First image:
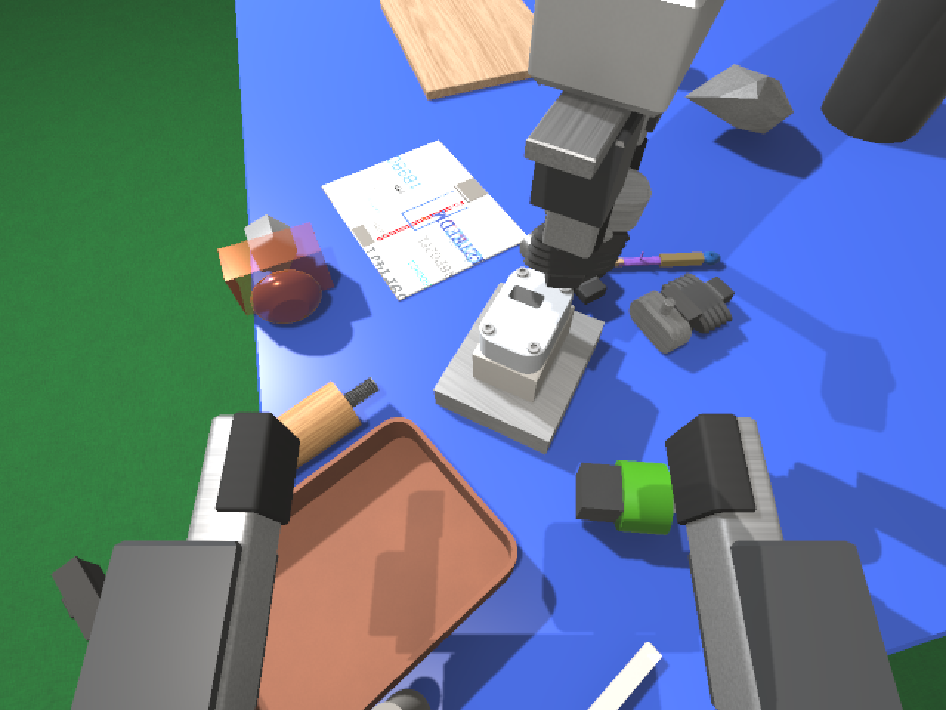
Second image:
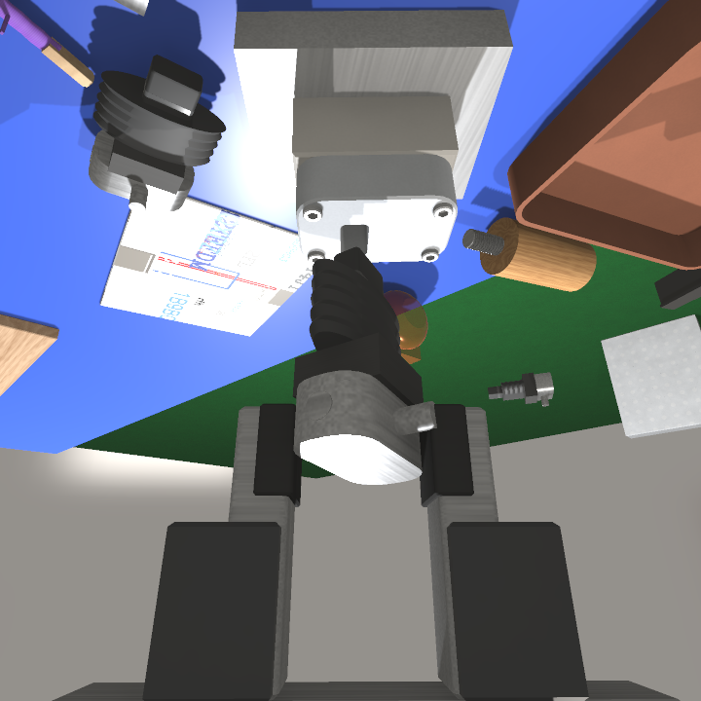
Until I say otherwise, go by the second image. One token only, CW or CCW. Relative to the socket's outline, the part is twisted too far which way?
CCW
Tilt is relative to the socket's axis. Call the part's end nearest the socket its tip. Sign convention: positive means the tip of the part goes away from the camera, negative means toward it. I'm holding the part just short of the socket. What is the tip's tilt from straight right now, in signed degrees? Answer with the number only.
7.6
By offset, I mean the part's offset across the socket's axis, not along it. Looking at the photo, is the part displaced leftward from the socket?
No
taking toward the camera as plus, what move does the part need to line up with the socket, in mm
-16.4 mm
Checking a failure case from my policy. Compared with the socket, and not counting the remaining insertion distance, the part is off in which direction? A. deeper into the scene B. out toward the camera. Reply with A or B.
B
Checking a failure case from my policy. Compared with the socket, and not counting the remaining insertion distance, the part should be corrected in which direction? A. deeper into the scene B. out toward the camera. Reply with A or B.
A
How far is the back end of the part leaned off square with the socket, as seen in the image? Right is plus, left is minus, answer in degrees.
-1.6°
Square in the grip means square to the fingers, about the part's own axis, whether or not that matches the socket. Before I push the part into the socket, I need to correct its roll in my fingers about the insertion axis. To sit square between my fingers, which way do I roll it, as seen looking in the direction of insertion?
Clockwise
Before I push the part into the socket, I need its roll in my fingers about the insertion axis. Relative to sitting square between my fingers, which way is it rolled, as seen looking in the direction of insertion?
Counterclockwise
